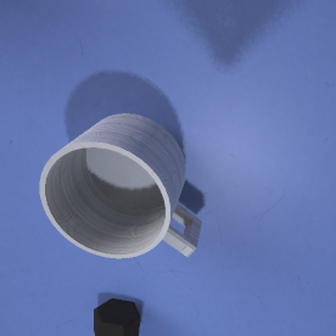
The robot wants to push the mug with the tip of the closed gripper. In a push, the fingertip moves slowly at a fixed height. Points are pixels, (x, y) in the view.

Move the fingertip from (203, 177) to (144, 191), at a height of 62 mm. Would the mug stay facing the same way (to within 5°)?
Yes
